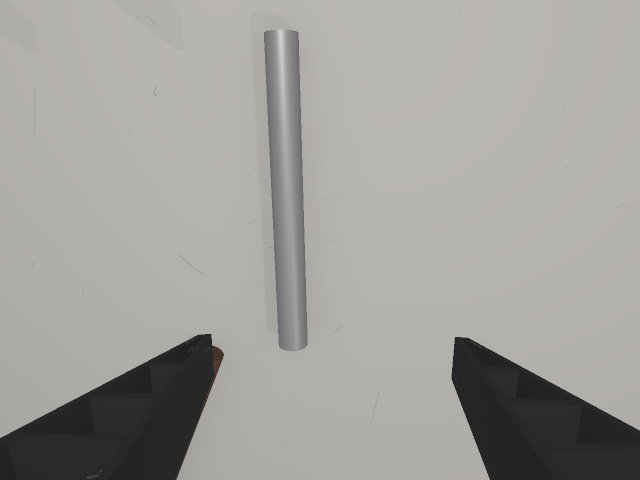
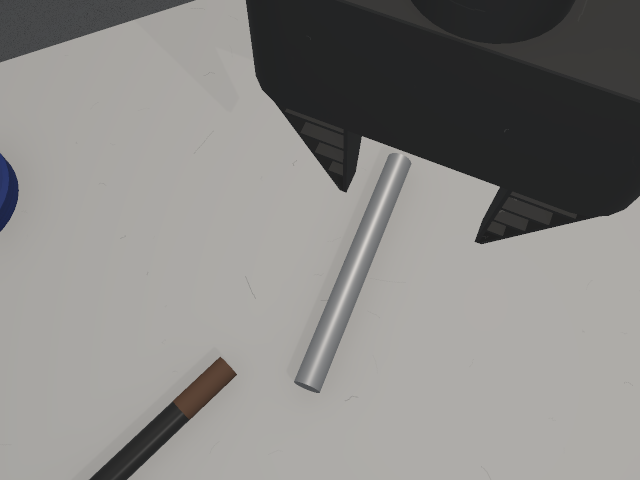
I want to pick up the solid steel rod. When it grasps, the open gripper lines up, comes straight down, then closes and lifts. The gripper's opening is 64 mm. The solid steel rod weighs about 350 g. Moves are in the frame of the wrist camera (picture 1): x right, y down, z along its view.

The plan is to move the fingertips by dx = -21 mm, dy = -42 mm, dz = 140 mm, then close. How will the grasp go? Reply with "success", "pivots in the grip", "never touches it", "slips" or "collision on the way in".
success

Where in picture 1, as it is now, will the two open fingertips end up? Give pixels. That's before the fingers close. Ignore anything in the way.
(234, 220) and (344, 220)
